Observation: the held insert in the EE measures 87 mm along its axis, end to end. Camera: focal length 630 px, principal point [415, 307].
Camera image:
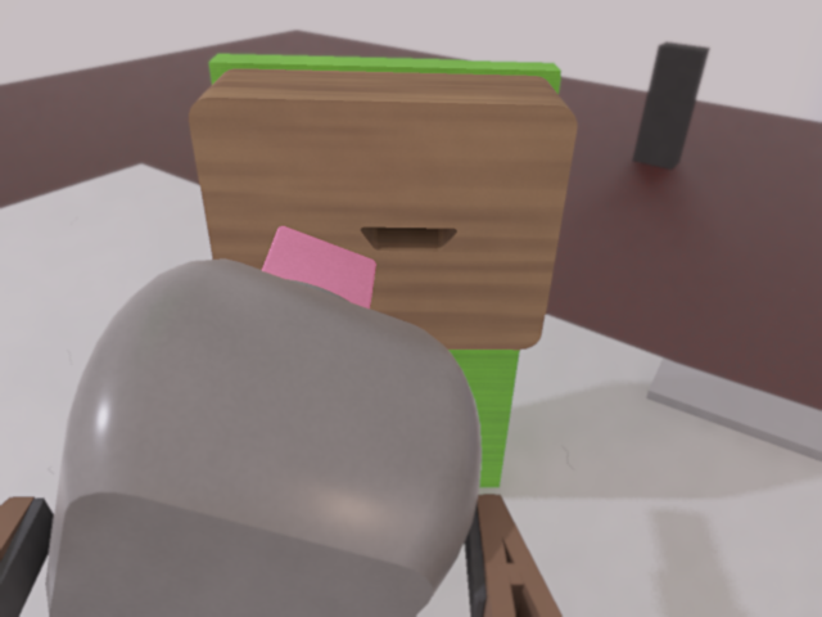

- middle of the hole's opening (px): [408, 239]
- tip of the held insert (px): [325, 252]
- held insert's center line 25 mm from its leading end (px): [308, 317]
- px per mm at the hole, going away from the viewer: 3.3
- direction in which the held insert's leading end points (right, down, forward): [0.03, -0.63, 0.78]
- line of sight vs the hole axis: 27 degrees
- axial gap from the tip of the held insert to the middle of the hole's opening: 15.3 mm
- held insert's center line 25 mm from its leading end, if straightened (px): [313, 308]
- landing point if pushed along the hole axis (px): [331, 224]
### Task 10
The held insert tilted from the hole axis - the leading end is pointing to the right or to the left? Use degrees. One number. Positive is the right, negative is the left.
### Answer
2
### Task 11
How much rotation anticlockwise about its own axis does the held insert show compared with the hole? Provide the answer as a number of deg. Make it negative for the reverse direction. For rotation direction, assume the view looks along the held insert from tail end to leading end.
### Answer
-22
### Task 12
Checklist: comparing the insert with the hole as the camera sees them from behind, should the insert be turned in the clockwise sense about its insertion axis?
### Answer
No
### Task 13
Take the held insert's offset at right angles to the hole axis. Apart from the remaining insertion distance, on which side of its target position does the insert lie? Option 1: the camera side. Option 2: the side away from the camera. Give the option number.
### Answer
1
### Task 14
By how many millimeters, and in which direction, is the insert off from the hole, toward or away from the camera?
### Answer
2.2 mm toward the camera
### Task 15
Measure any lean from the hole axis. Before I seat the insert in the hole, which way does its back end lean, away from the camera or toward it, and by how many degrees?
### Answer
Away from the camera, by 6 degrees.
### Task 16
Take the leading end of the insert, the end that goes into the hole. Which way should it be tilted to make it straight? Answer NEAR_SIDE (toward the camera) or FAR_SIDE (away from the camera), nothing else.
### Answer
FAR_SIDE
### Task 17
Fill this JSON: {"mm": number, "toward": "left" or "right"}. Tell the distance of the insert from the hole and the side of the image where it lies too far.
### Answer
{"mm": 20.9, "toward": "left"}
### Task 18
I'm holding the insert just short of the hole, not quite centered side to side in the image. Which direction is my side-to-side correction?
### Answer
Rightward.
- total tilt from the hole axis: 6 degrees
